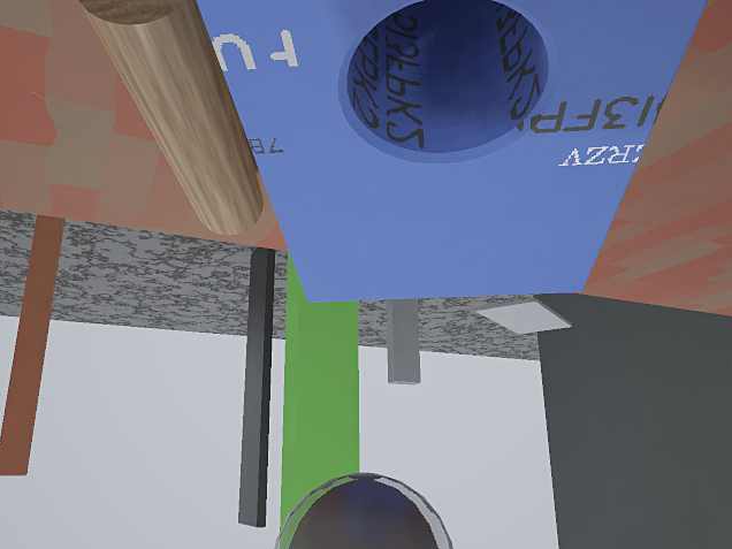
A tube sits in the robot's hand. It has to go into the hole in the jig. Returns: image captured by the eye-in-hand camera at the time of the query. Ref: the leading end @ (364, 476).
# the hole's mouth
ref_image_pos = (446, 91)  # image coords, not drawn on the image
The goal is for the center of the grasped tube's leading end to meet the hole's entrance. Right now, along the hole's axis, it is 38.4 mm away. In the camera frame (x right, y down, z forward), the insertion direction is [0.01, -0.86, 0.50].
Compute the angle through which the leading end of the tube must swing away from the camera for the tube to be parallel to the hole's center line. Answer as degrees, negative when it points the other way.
0.3
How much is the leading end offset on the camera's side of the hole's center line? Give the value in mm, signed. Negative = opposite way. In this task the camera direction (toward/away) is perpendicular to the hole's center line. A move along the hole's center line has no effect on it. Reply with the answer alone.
-31.2
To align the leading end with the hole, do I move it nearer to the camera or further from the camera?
nearer
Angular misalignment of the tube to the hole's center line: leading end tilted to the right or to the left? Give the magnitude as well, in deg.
right, 0.4°
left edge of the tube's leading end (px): (347, 476)
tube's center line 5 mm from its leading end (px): (364, 515)
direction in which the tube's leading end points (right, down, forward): [0.01, -0.87, 0.50]
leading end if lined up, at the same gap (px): (471, 396)
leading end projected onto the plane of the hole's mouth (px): (367, 238)
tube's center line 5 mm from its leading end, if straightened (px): (364, 515)
